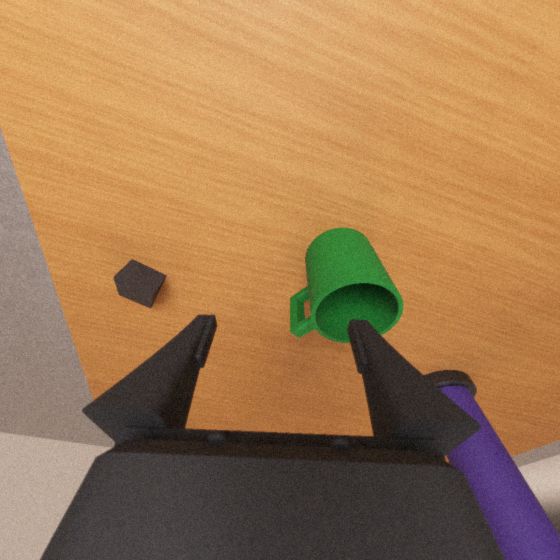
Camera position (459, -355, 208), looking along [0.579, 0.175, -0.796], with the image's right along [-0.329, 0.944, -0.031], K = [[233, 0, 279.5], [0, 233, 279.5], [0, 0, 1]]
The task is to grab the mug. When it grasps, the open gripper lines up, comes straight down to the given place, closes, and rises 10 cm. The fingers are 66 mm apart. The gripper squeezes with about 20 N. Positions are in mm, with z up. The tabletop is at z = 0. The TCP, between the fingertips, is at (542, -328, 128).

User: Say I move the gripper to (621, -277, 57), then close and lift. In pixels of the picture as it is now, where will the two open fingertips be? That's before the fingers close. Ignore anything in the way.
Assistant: (272, 331) and (339, 333)

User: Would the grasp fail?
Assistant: Yes.
